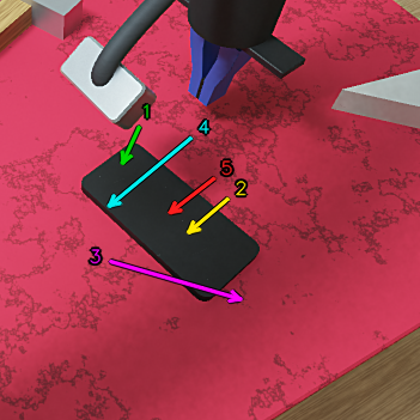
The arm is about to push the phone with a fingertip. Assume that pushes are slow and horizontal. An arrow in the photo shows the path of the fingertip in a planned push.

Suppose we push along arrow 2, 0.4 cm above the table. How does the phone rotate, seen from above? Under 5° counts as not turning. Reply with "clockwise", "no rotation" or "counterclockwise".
clockwise
